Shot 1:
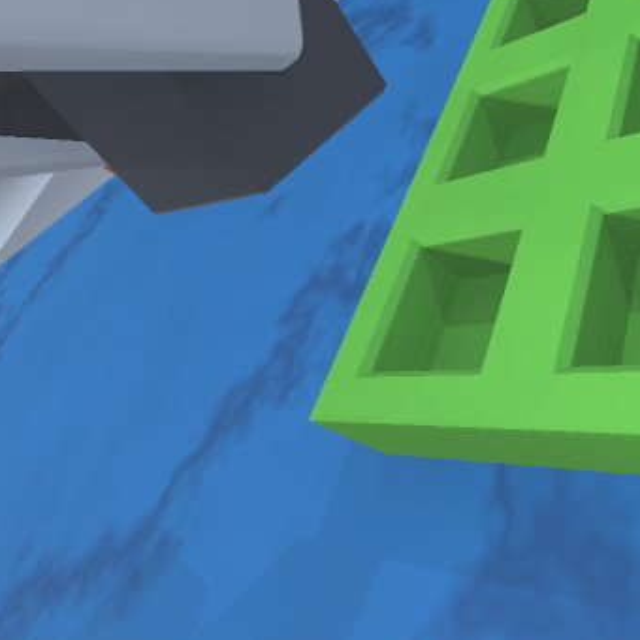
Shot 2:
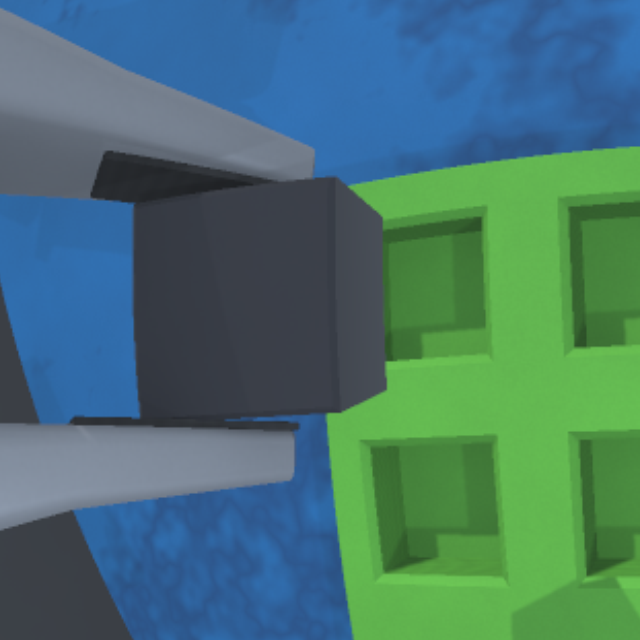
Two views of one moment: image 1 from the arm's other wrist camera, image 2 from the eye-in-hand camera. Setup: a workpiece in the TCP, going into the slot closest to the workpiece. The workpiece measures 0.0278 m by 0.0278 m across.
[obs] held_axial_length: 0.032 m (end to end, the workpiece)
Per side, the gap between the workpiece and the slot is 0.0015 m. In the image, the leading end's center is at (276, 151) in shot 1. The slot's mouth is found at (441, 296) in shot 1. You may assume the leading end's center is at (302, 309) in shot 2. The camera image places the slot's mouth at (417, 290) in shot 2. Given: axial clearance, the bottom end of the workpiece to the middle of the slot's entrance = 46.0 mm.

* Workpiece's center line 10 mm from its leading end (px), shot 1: (232, 95)
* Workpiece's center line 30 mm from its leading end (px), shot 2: (231, 303)
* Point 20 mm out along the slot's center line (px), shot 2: (375, 281)
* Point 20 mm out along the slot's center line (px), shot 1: (370, 245)
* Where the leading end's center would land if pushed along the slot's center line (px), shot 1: (465, 294)
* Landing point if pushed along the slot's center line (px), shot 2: (416, 321)

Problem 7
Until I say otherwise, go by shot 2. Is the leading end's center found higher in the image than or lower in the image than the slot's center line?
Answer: Lower

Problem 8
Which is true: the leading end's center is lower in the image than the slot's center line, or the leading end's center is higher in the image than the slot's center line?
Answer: Lower

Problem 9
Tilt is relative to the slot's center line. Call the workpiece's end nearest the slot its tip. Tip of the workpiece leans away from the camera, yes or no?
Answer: Yes

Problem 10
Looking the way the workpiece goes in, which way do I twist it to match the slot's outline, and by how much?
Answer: Counterclockwise, 2°

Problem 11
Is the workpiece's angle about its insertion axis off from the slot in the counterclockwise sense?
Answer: No.
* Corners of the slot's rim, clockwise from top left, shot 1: (414, 243), (517, 223), (475, 364), (364, 368)
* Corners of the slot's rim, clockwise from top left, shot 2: (356, 232), (479, 214), (484, 353), (360, 363)
